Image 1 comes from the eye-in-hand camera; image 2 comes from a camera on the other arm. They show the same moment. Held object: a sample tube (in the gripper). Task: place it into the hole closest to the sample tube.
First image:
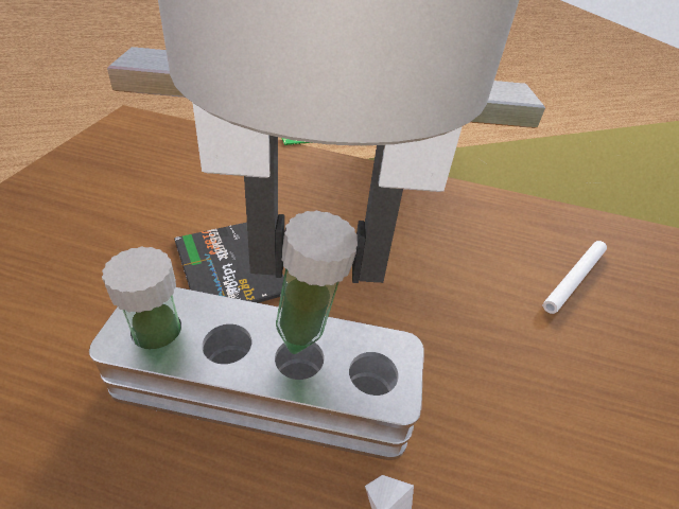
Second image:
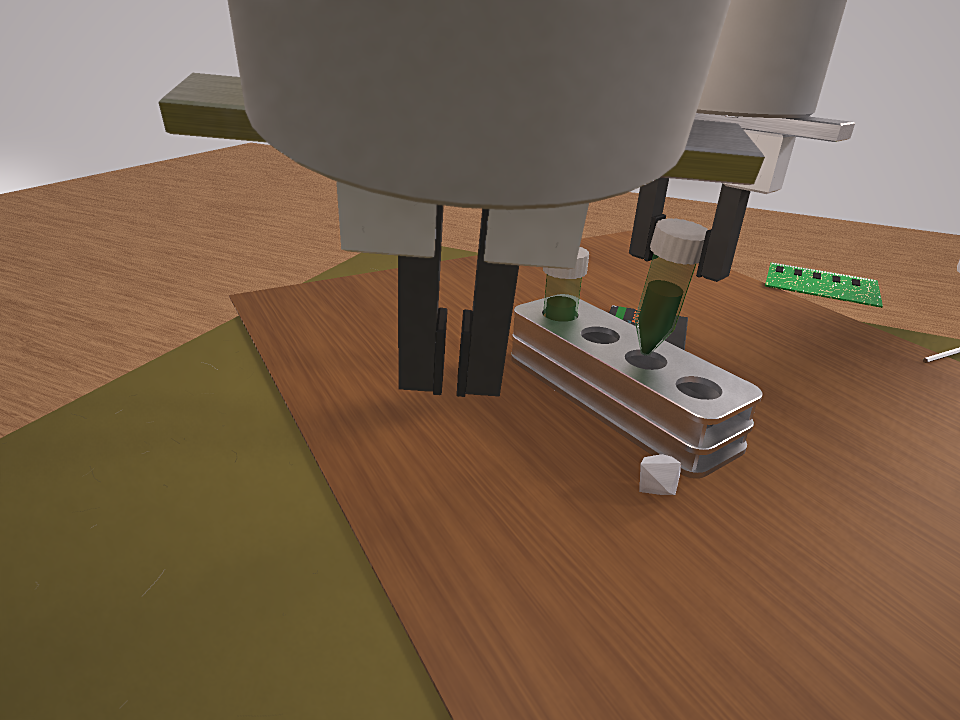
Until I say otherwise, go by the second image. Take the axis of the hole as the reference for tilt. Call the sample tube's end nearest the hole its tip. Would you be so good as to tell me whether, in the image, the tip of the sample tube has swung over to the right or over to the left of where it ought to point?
It has swung 6° over to the left.
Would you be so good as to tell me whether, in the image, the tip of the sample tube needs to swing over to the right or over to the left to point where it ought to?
It needs to swing 6° over to the right.
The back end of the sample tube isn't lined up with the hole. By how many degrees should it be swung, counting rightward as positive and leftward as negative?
-6°
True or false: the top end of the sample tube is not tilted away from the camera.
True
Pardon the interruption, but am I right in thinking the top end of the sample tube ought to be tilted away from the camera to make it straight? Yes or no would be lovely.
Yes
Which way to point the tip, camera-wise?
Toward the camera.
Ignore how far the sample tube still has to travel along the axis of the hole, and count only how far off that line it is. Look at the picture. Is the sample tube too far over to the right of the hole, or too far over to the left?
left
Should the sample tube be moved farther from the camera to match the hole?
No
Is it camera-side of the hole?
No.
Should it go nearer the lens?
Yes
